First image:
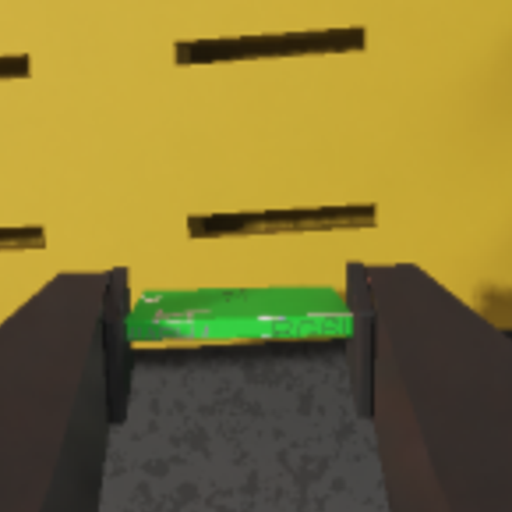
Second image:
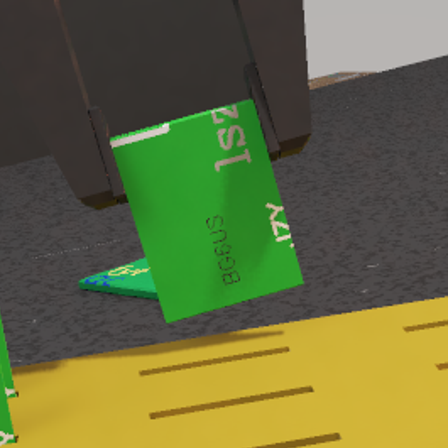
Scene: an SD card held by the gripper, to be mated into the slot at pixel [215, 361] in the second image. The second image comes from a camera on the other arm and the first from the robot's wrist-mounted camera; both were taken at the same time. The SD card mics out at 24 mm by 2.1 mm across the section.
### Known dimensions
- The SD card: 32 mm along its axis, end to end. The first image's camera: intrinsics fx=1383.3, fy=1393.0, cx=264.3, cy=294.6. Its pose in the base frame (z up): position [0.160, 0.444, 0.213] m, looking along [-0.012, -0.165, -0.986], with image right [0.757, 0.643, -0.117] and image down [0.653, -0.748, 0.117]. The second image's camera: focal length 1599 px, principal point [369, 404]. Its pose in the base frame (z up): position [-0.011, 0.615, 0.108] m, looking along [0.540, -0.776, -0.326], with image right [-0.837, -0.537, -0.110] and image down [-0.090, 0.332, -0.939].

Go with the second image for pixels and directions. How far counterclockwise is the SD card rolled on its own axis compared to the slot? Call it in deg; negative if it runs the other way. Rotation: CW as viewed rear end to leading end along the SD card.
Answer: -3
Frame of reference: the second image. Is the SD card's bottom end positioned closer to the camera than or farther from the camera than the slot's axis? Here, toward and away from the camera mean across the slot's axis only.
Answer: Farther
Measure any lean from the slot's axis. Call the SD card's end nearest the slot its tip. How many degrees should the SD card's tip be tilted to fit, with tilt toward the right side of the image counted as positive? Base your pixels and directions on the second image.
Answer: -8°
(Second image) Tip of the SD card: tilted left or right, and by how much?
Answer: Right by 8°
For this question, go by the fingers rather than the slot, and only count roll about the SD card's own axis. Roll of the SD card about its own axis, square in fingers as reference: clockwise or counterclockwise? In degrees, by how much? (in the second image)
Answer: 0°
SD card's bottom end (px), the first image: [238, 295]
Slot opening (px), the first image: [281, 221]
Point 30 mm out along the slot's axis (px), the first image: [252, 239]
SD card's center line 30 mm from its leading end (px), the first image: [239, 326]
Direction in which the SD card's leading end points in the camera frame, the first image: [-0.02, -0.11, 0.99]
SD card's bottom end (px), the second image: [235, 302]
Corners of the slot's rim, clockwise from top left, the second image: [138, 371], [288, 346], [291, 351], [139, 376]
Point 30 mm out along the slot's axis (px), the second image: [188, 181]
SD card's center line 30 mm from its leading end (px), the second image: [184, 131]
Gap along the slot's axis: 7.0 mm
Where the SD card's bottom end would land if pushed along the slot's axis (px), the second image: [240, 342]
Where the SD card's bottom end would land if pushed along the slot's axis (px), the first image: [245, 289]
